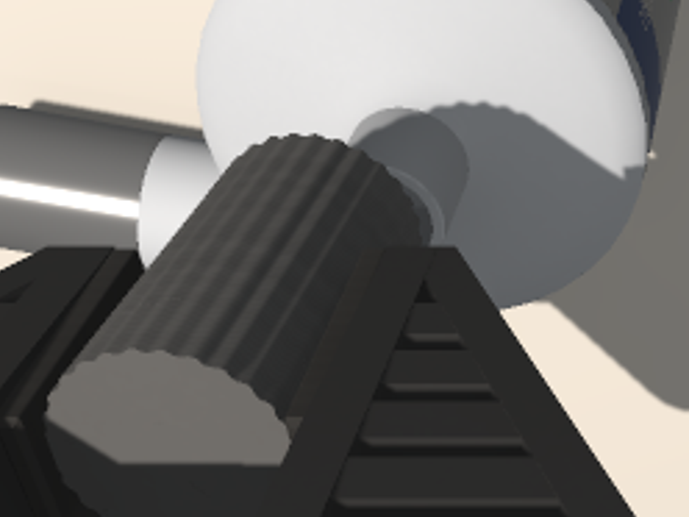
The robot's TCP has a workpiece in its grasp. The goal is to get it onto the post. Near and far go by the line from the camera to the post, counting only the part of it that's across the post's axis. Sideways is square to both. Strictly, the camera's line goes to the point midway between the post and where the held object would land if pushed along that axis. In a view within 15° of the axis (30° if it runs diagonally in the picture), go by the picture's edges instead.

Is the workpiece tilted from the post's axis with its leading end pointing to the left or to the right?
right

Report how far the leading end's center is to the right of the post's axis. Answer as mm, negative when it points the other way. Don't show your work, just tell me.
-3.9

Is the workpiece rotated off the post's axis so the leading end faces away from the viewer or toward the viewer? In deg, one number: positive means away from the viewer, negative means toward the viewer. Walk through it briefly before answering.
Leading end at (320,225)
20 mm back along its center line: (228,371)
If it were straight, that would be at (237,380)
The difference has a component of 4.4 px toward the viewer
At about 11.47 px/mm, that's 4.4 / 11.47 = 0.4 mm
Its back end leans asin(0.4 / 20) = 1° that way, so its leading end points away from the viewer
Answer: 1

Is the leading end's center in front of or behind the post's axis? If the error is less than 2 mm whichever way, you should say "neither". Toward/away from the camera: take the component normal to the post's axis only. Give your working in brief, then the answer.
Leading end at (320,225), post at (380,221)
Gap along the axis ≈ 9.3 mm
Pushed straight on, it lands at (352,167)
Its miss has a component of 35.5 px toward the viewer
Scale that way ≈ 10.04 px/mm
Offset = 35.5 / 10.04 = 3.5 mm
Answer: in front

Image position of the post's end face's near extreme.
(405,174)

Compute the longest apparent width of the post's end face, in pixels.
133

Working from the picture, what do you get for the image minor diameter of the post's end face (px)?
104

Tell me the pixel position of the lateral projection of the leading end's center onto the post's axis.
(351,281)
